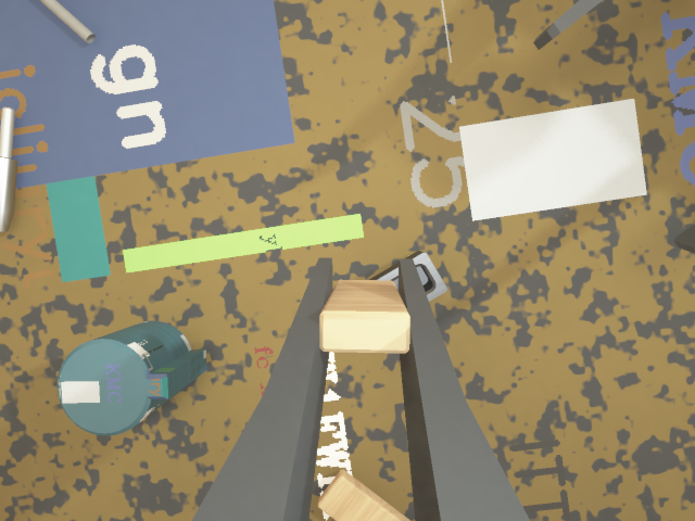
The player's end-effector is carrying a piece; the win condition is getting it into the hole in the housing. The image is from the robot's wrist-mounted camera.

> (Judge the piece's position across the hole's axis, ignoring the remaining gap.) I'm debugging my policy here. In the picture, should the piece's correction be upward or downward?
Downward
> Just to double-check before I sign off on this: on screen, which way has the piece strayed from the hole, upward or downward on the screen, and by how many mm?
Upward, 1.9 mm
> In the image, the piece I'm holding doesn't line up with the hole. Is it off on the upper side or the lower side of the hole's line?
upper
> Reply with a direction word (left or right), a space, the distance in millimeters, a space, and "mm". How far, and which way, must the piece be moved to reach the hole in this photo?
right 11.5 mm
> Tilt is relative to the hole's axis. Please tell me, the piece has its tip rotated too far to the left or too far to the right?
Too far to the left.
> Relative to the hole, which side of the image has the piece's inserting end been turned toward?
Left
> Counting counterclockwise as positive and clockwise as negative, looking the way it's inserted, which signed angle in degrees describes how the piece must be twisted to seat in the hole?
32°
